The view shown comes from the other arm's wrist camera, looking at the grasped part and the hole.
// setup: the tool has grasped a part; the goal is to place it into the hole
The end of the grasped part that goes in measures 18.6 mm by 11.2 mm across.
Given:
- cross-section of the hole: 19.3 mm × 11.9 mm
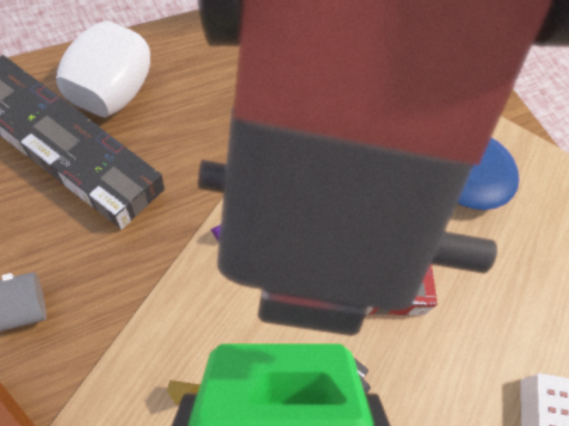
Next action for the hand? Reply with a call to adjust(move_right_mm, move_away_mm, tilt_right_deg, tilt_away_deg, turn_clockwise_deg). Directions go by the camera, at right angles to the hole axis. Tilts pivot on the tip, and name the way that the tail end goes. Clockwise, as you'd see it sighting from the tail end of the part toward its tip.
adjust(-1.8, -0.2, -11, 11, 0)
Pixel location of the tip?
[307, 312]
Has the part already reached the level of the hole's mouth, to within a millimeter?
No
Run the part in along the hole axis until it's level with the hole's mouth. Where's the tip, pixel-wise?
[305, 387]
